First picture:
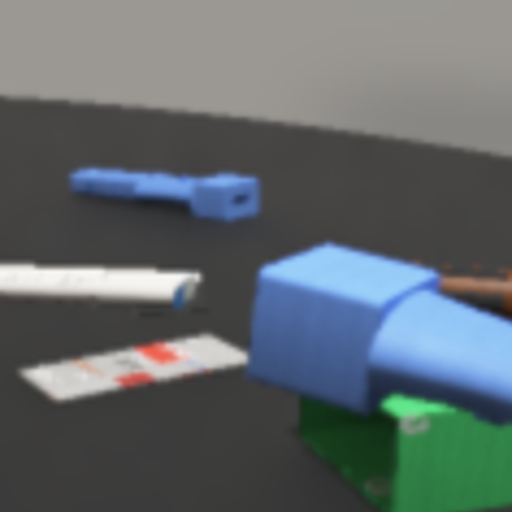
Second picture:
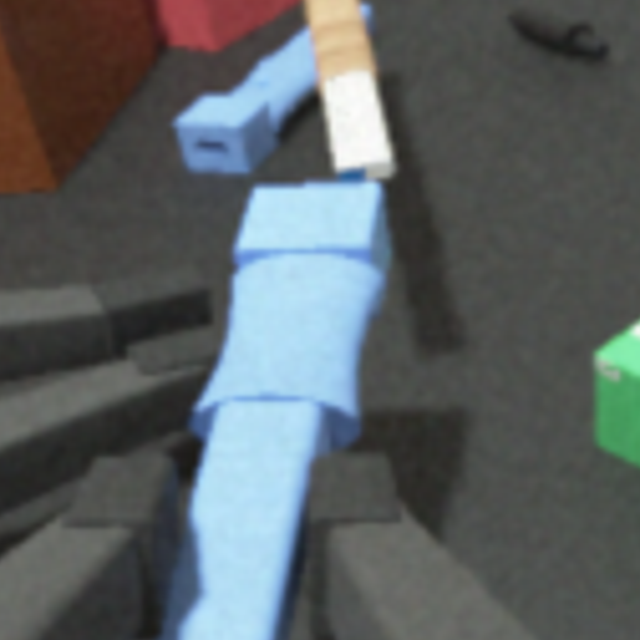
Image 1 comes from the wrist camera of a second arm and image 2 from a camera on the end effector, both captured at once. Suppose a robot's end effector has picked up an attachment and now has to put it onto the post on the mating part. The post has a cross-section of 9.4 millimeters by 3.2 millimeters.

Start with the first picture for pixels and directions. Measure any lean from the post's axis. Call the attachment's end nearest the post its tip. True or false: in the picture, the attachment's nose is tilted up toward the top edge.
True
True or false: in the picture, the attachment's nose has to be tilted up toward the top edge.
False
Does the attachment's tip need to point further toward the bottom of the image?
Yes
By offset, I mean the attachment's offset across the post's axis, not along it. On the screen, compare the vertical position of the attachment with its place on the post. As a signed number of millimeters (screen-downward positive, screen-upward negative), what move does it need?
-1.4 mm
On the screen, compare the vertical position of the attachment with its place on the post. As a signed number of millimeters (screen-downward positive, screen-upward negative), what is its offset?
+1.4 mm
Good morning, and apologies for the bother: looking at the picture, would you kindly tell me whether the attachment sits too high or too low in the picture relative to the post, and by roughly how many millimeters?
Too low, by 1.4 mm
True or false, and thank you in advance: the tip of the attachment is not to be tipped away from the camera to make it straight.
True
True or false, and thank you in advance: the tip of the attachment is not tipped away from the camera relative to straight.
False
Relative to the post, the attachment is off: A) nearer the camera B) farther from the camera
A
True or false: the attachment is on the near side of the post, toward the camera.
True
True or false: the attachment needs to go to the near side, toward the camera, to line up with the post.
False
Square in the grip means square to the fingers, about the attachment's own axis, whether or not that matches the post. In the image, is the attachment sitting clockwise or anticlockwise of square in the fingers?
anticlockwise
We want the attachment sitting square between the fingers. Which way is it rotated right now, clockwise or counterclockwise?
Right now it's rotated counterclockwise, by 9.2°.
